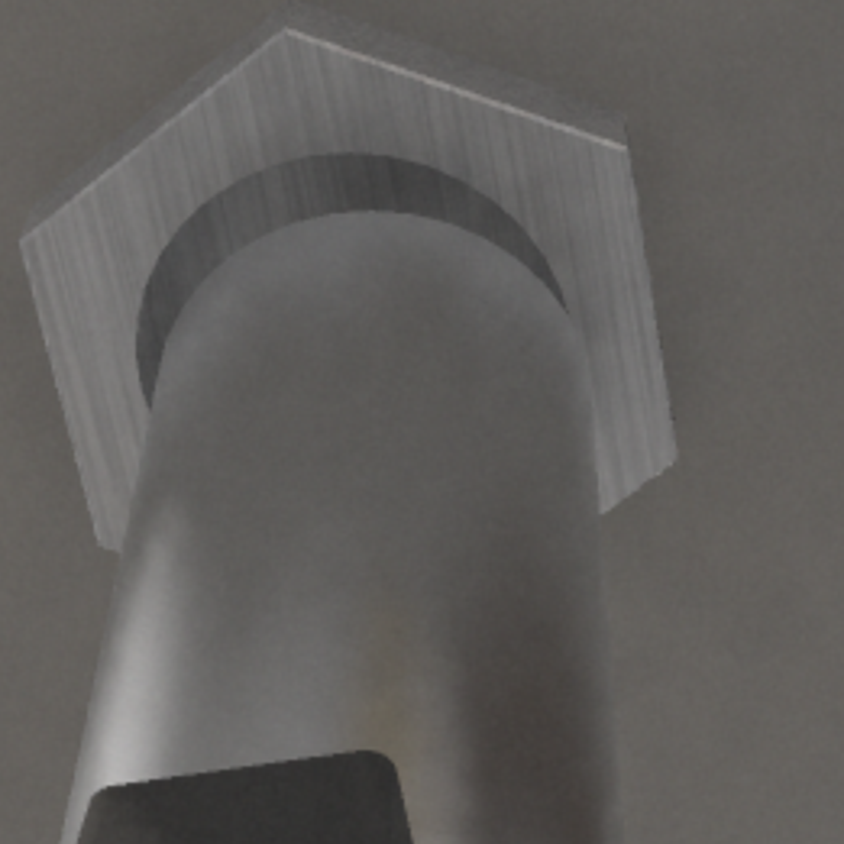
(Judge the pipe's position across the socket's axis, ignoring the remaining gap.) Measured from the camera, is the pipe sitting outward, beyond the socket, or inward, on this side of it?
Outward

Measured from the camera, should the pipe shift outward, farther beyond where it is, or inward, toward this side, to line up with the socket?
Inward

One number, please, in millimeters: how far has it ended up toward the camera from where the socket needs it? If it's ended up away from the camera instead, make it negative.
-1.2 mm

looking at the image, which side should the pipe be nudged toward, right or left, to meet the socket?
left

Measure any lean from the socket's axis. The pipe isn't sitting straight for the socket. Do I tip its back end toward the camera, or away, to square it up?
Toward

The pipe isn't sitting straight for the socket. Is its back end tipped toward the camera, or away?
Away
